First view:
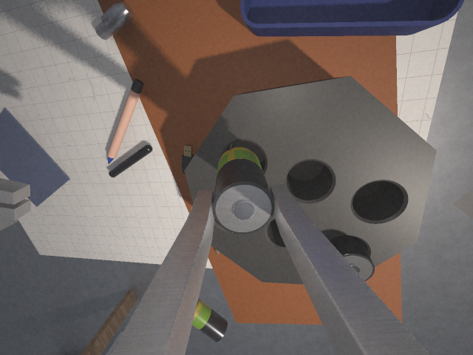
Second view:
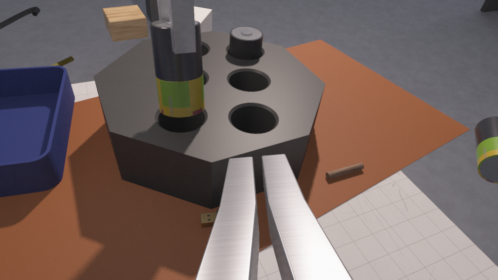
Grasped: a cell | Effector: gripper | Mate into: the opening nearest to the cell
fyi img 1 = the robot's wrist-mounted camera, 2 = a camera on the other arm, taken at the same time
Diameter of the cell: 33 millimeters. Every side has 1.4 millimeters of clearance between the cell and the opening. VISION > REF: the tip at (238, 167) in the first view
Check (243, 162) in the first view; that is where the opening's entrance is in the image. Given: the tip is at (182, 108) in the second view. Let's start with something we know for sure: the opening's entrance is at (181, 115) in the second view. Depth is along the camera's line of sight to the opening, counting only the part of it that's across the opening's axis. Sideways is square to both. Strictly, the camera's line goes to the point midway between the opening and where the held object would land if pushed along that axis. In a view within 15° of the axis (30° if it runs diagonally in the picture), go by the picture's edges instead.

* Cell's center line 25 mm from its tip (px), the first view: (240, 180)
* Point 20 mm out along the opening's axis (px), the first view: (238, 171)
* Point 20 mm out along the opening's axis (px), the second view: (180, 94)
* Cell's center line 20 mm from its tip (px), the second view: (180, 82)
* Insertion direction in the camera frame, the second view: [-0.08, 0.75, 0.66]
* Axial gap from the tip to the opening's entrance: 8.6 mm
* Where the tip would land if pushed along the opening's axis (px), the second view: (183, 117)
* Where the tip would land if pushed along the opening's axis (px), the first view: (240, 163)
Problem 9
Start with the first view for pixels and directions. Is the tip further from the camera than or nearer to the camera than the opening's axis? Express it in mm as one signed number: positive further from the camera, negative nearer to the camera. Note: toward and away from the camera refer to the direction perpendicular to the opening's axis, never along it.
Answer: +1.6
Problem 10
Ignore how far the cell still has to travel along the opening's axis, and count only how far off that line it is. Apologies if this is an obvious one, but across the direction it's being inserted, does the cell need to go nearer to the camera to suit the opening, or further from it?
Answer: nearer
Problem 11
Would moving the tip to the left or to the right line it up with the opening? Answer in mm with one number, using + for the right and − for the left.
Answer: +1.6
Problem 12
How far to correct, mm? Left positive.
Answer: -1.6 mm
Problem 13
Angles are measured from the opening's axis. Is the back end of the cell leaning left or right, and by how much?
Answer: Right, 12.1°
